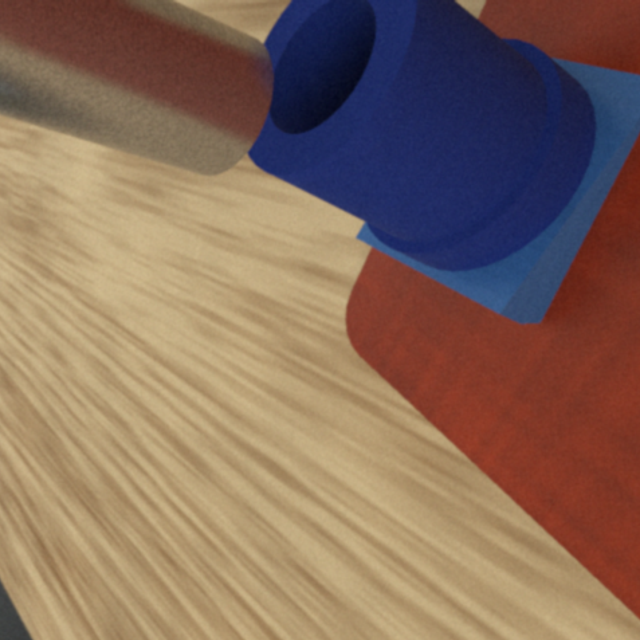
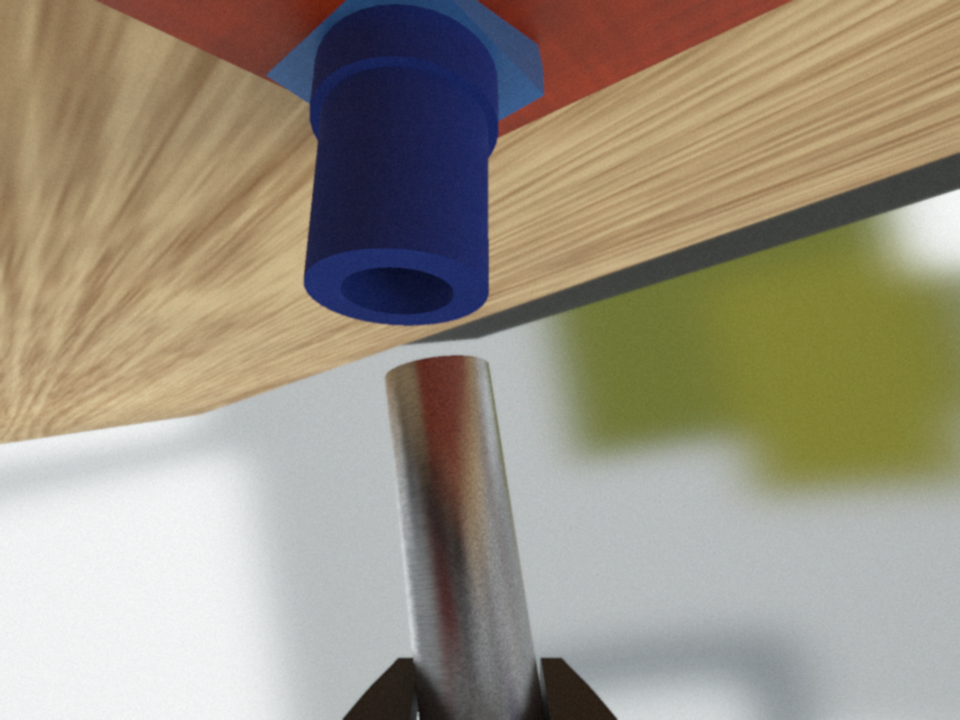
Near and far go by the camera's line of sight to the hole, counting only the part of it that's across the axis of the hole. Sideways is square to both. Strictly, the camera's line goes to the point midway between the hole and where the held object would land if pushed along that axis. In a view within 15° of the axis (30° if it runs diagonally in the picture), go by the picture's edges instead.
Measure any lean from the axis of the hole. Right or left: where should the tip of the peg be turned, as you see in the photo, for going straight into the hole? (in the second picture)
right
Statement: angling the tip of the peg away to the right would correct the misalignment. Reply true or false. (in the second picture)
true
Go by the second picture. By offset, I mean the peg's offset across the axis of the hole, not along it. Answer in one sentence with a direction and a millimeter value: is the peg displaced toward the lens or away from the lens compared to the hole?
It is displaced 8 mm away from the lens.
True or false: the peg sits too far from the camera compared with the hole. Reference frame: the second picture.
True
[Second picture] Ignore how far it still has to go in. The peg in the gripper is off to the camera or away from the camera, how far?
Away from the camera, 8 mm.
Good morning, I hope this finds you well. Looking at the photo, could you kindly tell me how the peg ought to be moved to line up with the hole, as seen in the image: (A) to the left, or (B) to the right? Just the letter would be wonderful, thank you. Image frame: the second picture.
A
